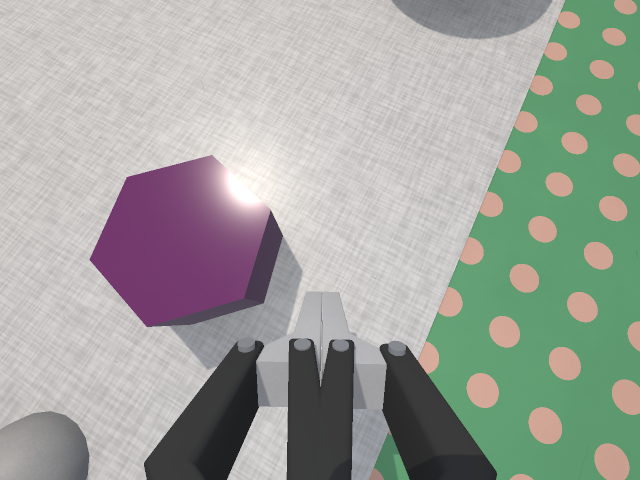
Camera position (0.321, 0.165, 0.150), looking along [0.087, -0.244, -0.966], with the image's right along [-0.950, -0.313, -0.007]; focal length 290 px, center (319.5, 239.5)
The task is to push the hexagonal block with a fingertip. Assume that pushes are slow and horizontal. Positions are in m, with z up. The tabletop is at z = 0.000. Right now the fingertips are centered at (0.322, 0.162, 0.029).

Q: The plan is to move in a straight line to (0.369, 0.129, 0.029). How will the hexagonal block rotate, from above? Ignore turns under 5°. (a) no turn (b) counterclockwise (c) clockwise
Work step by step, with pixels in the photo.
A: The push goes from (322, 307) to (244, 202).
In the photo, it goes mostly up.
The center of mass is at (201, 245). Projected to the push's height, it's at (192, 240).
The push's line passes right of the center of mass.
Pushing up, right of the center of mass, turns it counterclockwise.
Answer: b

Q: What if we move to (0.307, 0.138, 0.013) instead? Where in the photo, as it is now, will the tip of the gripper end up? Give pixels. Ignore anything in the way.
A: (367, 270)
